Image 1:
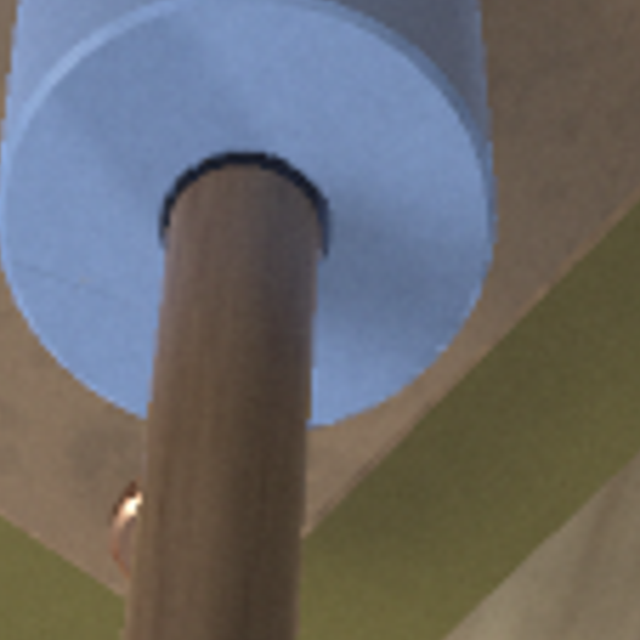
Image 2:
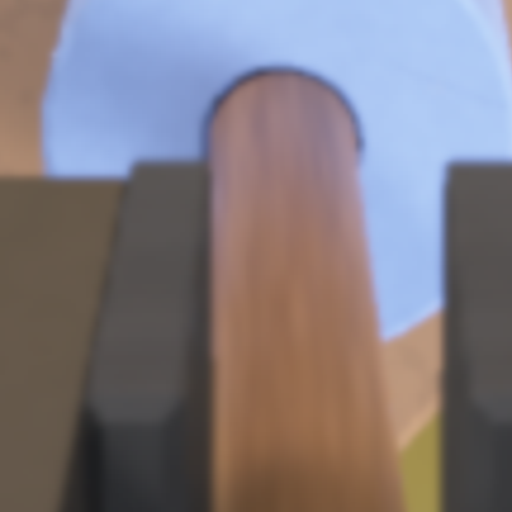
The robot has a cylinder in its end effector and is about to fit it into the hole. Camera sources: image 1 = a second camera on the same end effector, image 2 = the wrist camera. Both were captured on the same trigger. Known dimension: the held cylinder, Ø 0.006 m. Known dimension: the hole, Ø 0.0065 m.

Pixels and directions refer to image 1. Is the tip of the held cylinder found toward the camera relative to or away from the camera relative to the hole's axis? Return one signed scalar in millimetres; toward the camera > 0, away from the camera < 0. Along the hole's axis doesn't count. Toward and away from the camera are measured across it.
-0.1
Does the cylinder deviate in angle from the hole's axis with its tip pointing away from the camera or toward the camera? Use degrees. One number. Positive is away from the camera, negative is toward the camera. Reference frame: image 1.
-1
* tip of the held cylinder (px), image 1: (244, 234)
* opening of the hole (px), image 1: (245, 228)
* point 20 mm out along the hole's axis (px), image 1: (240, 509)
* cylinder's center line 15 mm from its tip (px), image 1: (226, 446)
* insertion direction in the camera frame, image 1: [0.01, -0.68, 0.74]
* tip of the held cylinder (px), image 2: (282, 143)
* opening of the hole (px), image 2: (281, 143)
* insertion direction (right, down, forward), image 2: [0.00, -0.38, 0.93]
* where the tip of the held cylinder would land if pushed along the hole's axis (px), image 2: (282, 141)
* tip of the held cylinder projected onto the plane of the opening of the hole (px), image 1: (244, 231)
